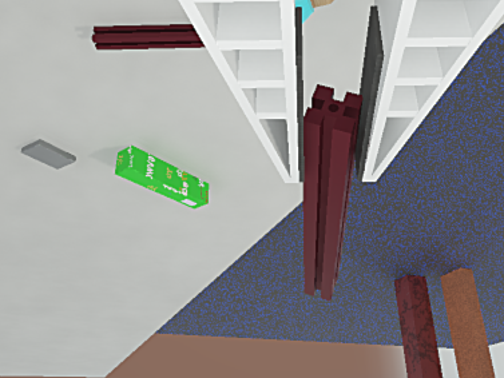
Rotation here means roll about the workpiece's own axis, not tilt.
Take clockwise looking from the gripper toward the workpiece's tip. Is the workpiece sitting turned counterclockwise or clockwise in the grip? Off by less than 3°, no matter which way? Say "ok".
Clockwise
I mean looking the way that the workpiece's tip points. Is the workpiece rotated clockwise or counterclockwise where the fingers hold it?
Clockwise
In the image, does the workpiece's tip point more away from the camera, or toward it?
Away
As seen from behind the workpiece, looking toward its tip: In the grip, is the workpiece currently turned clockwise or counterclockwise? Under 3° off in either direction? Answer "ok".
Clockwise
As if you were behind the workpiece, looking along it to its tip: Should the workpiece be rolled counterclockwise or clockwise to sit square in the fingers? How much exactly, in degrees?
Counterclockwise, 19°
